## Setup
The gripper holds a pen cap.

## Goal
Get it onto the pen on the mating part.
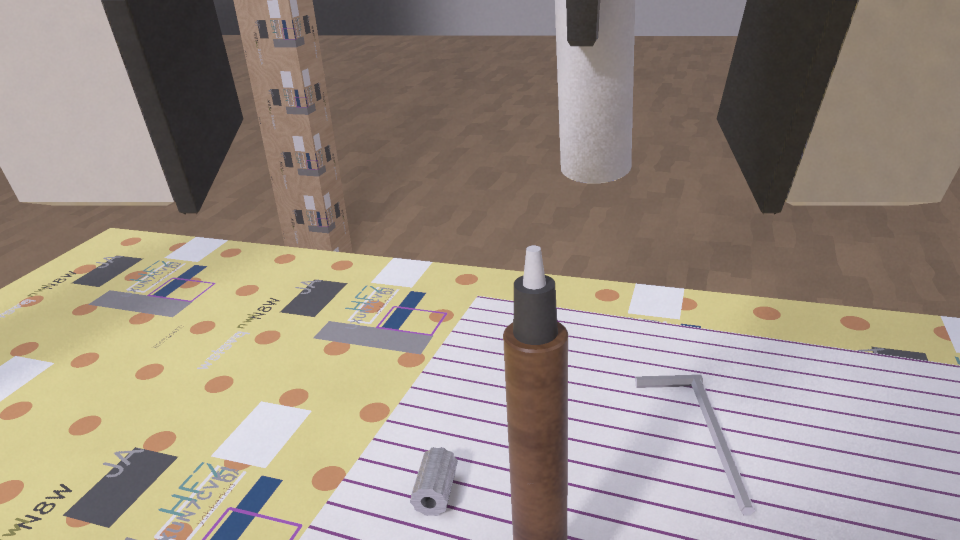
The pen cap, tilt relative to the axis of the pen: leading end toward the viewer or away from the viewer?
Away
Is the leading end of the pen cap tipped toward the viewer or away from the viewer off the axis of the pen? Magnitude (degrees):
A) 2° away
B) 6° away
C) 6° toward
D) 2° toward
B
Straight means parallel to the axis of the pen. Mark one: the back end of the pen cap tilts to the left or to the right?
left
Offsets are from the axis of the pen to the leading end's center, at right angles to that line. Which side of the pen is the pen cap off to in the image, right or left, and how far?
Right, 15 mm
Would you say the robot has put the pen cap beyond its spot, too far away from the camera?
Yes
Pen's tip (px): (533, 248)
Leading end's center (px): (595, 168)
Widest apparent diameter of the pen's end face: 14 px
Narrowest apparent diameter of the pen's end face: 6 px
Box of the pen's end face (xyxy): [526, 245, 540, 252]
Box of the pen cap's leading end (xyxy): [561, 153, 631, 184]
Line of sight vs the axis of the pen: 63°
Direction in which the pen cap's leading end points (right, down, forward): [0.10, 0.83, 0.55]
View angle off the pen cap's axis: 64°
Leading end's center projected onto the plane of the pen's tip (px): (594, 240)
